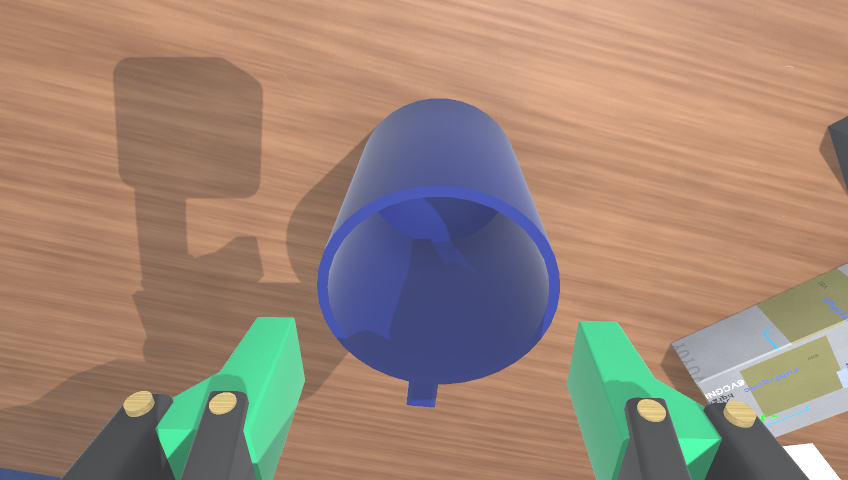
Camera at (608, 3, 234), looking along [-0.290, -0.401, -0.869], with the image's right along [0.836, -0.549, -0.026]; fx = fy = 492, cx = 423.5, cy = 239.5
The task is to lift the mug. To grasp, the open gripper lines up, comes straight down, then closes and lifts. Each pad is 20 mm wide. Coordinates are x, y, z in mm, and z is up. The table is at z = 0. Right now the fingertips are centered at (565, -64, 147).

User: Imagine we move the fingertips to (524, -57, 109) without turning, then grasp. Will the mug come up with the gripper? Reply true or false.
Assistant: false

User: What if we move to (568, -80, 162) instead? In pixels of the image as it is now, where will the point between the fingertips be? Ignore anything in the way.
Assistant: (486, 438)

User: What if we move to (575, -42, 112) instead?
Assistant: (423, 194)
